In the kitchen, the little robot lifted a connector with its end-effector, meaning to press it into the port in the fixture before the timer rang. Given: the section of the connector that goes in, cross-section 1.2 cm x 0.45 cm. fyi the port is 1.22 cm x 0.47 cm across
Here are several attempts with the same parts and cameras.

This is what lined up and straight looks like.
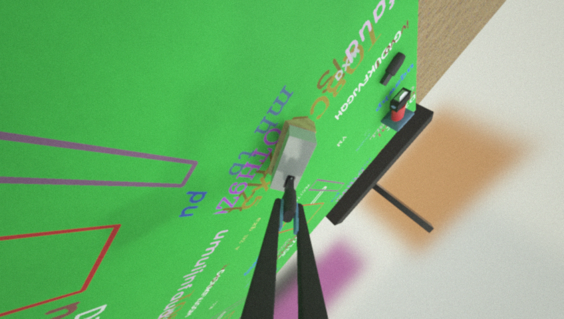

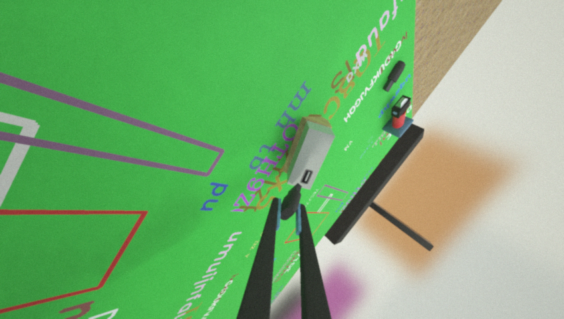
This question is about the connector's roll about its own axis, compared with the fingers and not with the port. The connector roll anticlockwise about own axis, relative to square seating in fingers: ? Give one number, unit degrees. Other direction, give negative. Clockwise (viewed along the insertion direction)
-22
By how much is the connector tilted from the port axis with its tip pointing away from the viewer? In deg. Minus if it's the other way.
+6
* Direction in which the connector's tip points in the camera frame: [0.23, -0.41, 0.88]

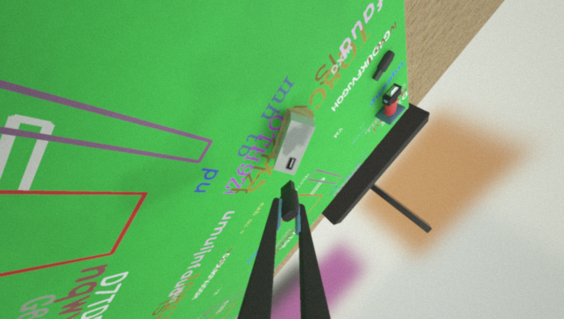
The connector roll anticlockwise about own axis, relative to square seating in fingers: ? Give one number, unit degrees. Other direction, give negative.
-25
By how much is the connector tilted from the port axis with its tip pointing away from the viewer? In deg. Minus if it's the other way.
+1
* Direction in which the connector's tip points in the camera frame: [-0.04, -0.54, 0.84]

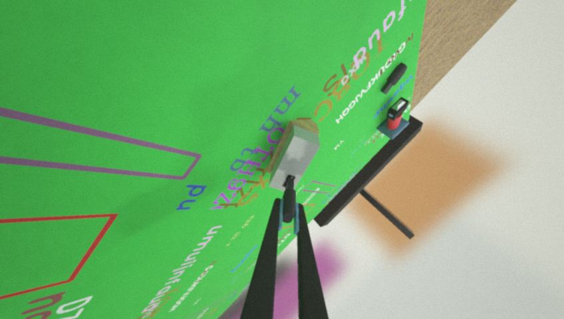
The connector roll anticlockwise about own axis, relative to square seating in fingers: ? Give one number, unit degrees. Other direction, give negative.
+6
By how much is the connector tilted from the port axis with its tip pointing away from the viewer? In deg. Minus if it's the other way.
-7
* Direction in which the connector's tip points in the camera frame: [0.07, -0.67, 0.74]

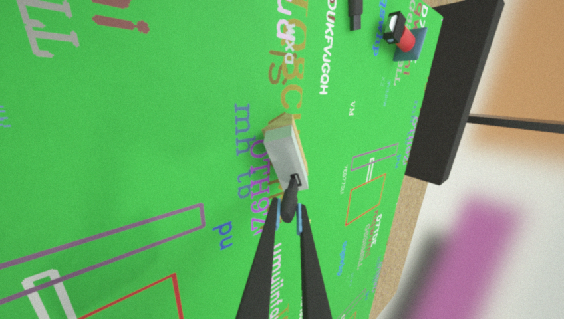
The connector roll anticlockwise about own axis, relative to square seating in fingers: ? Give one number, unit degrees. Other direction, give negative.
+32
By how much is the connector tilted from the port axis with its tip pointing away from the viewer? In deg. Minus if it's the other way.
-3
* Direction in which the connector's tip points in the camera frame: [0.23, -0.62, 0.75]

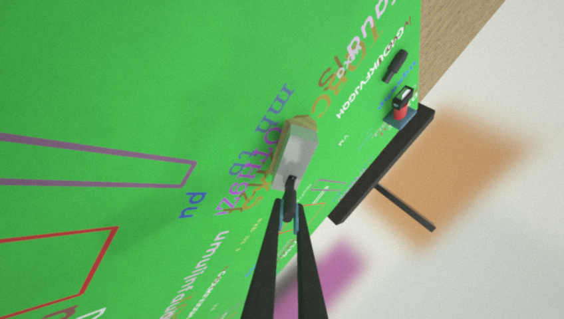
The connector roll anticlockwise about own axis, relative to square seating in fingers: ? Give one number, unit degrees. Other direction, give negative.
0
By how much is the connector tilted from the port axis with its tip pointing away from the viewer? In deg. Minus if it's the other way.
-2
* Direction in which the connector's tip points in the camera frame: [0.06, -0.60, 0.80]

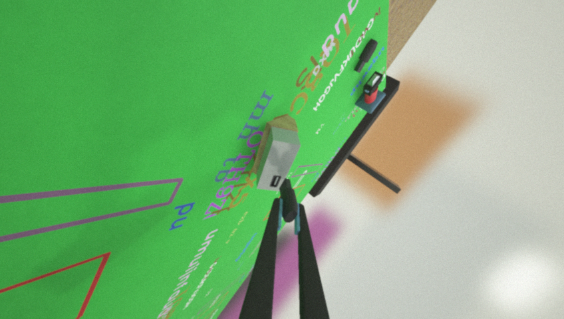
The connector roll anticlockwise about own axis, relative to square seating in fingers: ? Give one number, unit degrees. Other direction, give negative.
-6
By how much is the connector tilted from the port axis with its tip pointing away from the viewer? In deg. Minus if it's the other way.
+4
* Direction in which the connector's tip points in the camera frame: [-0.12, -0.61, 0.78]
